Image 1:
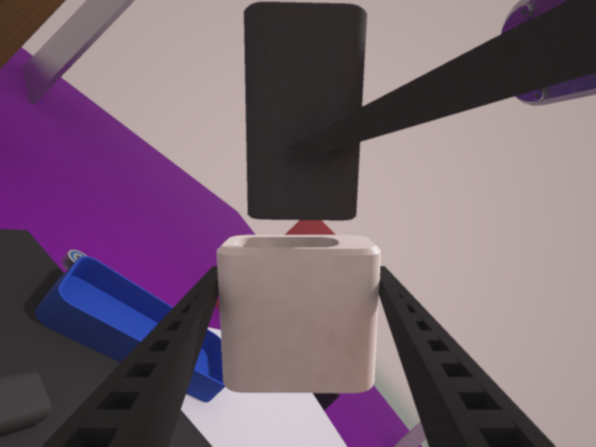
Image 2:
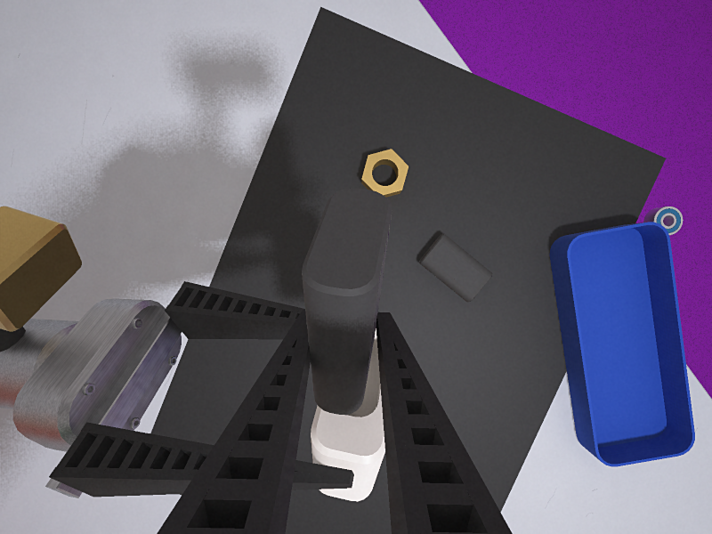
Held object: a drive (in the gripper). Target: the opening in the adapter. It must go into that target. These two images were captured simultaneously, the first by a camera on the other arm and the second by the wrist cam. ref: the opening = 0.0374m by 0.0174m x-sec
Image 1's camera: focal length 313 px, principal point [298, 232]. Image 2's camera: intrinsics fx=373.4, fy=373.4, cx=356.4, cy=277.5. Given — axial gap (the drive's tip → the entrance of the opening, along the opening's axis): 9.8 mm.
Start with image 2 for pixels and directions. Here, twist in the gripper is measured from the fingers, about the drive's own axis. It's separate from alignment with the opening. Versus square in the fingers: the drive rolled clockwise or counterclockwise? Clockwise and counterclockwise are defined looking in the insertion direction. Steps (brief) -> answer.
Across its tip, its midline runs from [325, 361] to [366, 368]
Square in the fingers, that would run from [325, 364] to [366, 365]
So it's rolled about 10° clockwise
Final answer: clockwise
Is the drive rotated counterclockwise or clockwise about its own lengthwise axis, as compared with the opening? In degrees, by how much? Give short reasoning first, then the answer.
Across its tip, its midline runs from [325, 361] to [366, 368]
Matched to the opening, that would run from [325, 360] to [366, 368]
So it's rolled about 1° counterclockwise
Final answer: 1 deg counterclockwise
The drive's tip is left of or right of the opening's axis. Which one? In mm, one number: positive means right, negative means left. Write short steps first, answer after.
Tip at [345, 364], opening at [360, 368]
Gap along the axis ≈ 9.8 mm
Pushed straight in, it lands at [344, 378]
Its miss has a component of 14.5 px left
Scale that way ≈ 2.67 px/mm
Offset = 14.5 / 2.67 = 5.4 mm
Final answer: -5.4
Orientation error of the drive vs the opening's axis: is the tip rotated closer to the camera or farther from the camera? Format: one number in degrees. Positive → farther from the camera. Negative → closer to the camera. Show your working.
Tip at [345, 364]
50 mm back along its center line: [349, 266]
If it were straight, that would be at [353, 264]
The difference has a component of 1.9 px closer to the camera
At about 2.82 px/mm, that's 1.9 / 2.82 = 0.7 mm
Its tail end leans asin(0.7 / 50) = 1° that way, so its tip points farther from the camera
Final answer: 1
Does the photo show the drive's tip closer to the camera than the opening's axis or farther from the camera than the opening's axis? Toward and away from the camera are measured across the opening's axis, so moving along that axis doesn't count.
closer
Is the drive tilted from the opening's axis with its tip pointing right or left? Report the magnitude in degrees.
1 deg right
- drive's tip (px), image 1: [301, 216]
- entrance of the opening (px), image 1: [287, 241]
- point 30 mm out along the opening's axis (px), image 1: [286, 156]
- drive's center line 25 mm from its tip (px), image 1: [303, 140]
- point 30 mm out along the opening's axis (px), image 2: [366, 321]
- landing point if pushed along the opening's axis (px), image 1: [301, 244]
